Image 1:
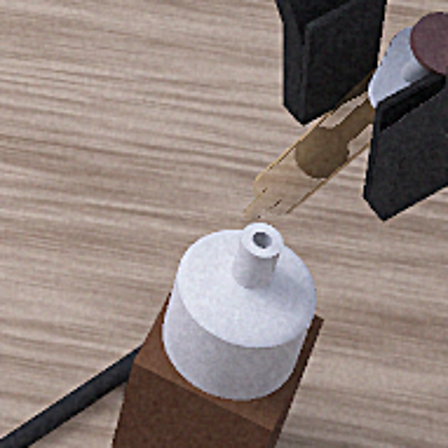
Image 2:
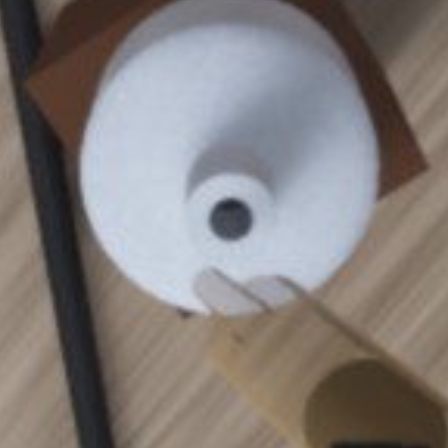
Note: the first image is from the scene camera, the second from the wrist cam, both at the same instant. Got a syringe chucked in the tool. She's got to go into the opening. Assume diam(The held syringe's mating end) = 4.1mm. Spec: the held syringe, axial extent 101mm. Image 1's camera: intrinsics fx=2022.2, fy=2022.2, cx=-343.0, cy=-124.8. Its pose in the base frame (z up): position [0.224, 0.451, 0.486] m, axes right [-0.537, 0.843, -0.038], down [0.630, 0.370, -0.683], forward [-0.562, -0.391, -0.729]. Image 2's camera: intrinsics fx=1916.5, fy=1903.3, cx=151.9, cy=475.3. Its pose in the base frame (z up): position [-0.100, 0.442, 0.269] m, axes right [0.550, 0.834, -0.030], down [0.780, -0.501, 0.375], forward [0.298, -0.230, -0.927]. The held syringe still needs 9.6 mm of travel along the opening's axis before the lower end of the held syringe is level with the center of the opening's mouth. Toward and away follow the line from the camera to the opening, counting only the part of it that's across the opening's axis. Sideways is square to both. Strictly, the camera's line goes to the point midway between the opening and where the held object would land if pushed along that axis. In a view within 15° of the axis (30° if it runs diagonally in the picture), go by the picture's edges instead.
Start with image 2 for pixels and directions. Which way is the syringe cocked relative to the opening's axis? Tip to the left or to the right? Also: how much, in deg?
left, 17°
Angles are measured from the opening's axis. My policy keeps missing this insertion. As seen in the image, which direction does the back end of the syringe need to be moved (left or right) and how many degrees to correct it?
Left, 17 degrees
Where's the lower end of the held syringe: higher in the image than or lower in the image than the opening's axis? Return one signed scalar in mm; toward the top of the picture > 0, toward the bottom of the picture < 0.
-4
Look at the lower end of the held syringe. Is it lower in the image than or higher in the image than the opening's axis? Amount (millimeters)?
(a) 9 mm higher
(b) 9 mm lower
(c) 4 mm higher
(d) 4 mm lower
d
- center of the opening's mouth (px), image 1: (262, 239)
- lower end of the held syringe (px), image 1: (250, 215)
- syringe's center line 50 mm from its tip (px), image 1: (336, 139)
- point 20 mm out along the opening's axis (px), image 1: (278, 190)
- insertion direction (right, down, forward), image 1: [0.04, 0.68, 0.73]
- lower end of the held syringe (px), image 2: (208, 283)
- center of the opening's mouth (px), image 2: (231, 219)
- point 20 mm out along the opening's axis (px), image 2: (232, 276)
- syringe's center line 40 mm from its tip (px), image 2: (365, 420)
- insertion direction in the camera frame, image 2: [0.03, -0.38, 0.93]
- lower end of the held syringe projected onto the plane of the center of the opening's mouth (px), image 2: (208, 256)
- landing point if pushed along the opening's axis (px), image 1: (242, 238)
